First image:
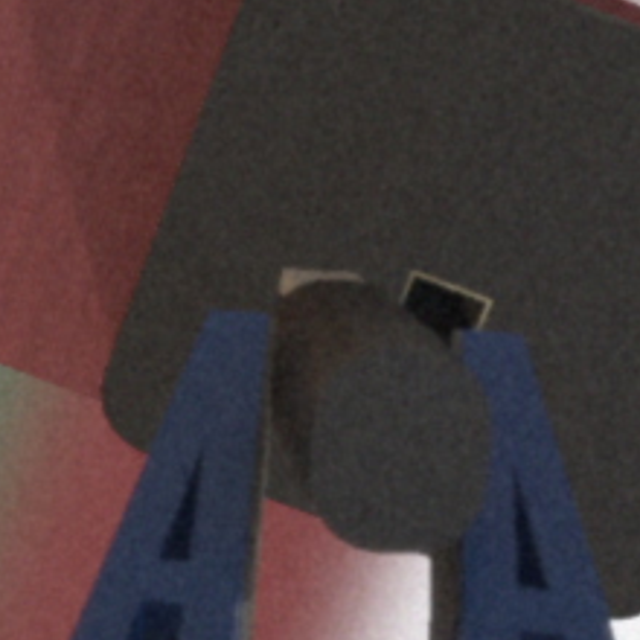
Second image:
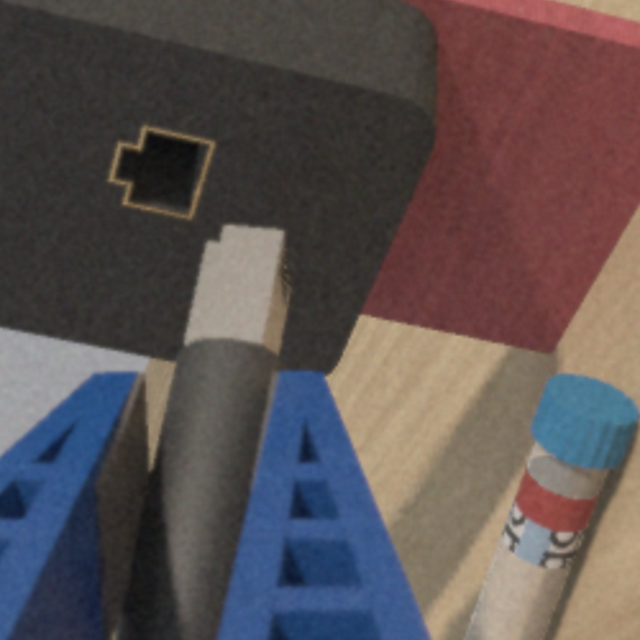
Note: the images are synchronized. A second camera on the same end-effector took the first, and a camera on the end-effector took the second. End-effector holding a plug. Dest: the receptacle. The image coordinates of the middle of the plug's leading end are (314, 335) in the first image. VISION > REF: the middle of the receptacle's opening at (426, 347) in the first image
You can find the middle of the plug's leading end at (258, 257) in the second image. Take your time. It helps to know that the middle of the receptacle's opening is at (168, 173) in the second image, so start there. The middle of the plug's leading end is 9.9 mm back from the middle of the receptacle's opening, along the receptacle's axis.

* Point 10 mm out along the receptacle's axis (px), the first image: (432, 377)
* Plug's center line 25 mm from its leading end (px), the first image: (349, 383)
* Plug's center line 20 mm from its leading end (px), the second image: (226, 411)
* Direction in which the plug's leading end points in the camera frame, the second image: [0.12, -0.82, 0.56]
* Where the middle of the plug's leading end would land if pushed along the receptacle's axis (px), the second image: (264, 193)
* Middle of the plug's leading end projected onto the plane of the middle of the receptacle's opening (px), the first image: (313, 308)
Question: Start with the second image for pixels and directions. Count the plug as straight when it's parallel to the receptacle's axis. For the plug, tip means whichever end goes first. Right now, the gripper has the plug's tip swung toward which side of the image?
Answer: Right
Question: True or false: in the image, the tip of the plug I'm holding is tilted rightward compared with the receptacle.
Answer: True
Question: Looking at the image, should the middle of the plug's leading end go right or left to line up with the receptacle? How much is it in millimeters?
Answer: 11 mm left
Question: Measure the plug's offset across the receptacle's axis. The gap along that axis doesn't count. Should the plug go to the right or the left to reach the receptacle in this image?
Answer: The left
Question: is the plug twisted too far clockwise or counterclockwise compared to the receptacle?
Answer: counterclockwise
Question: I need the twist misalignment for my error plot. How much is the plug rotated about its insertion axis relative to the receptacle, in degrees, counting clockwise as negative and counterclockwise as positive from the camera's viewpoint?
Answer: 17°
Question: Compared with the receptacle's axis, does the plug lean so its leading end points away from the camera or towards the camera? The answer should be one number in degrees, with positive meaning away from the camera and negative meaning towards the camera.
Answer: -8
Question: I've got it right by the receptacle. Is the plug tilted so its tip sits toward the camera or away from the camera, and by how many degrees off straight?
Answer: Tip toward the camera, 8°
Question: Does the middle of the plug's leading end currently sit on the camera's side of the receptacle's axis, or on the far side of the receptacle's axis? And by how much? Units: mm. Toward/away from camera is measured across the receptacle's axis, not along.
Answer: 1 mm to the far side
